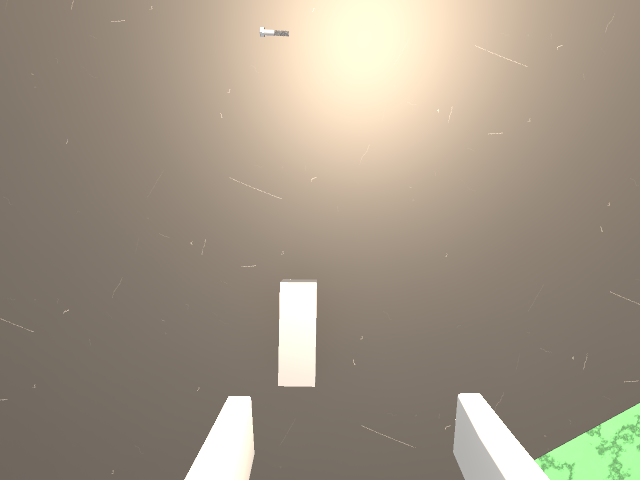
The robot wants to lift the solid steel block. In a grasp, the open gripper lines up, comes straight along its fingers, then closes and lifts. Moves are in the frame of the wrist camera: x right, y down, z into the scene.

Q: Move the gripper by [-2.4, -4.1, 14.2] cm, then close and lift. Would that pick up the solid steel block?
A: No

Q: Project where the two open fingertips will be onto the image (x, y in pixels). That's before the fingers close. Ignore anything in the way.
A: [252, 268] and [349, 267]

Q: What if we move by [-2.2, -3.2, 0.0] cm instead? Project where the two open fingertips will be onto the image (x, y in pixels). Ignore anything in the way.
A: [184, 326] and [387, 324]

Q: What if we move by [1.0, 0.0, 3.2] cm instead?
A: [291, 389] and [454, 388]

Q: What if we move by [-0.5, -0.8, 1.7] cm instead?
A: [245, 382] and [424, 380]
